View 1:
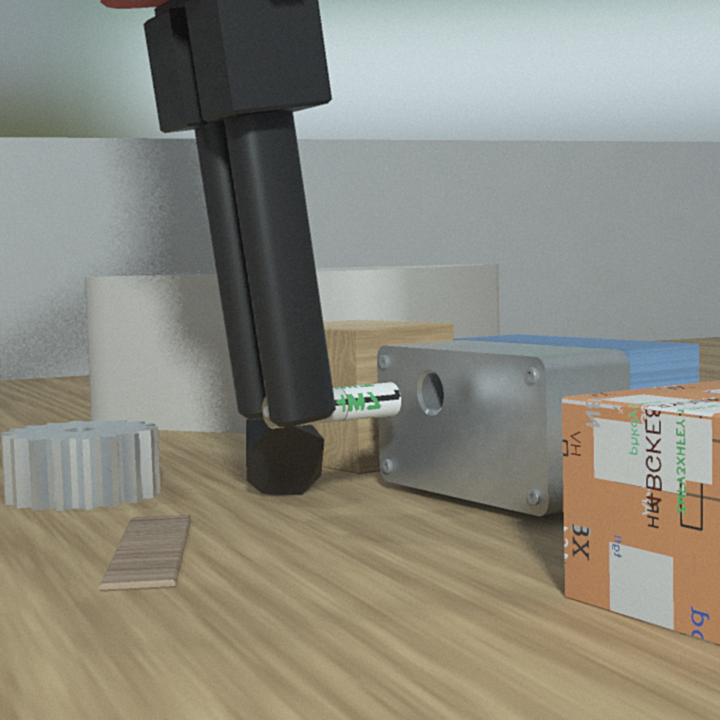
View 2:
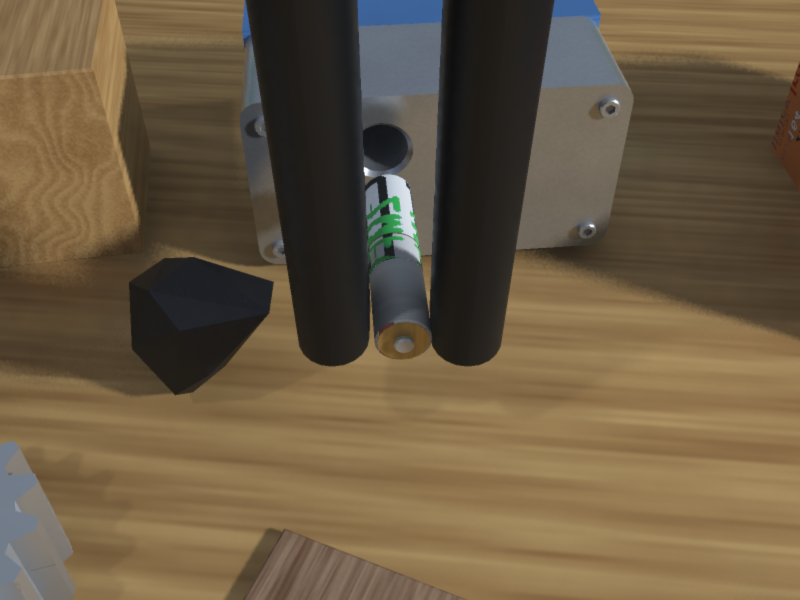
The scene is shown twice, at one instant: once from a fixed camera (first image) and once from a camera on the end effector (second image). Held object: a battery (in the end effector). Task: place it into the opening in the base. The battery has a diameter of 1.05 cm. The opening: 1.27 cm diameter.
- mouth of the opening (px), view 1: [430, 392]
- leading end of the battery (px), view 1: [392, 398]
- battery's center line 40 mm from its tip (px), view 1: [281, 409]
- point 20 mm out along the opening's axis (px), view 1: [378, 397]
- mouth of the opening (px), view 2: [380, 151]
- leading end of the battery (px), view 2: [386, 193]
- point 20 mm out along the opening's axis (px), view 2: [387, 205]
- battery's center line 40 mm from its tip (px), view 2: [401, 325]
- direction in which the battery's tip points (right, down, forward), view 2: [-0.08, -0.69, 0.72]
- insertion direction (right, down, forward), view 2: [-0.09, -0.69, 0.71]
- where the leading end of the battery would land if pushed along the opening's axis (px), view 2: [381, 154]
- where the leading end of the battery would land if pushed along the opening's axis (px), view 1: [430, 395]
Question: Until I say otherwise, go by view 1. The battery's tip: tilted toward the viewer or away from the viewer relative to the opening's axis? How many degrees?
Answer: 0 degrees
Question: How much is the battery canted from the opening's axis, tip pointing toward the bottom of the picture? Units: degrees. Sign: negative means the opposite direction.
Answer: 0
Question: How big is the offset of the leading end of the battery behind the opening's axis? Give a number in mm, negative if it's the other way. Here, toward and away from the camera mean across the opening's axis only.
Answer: -0.1
